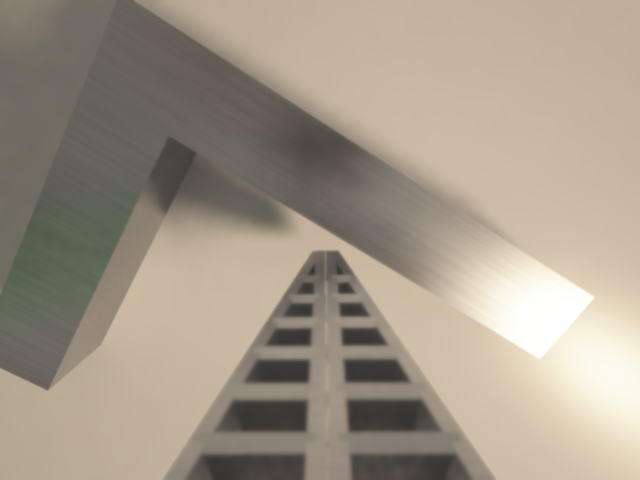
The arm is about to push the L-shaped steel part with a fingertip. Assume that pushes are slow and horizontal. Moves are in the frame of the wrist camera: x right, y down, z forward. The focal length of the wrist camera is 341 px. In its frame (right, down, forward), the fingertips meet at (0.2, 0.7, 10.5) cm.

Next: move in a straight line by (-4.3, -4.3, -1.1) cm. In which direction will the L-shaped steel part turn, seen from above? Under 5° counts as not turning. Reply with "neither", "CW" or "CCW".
neither
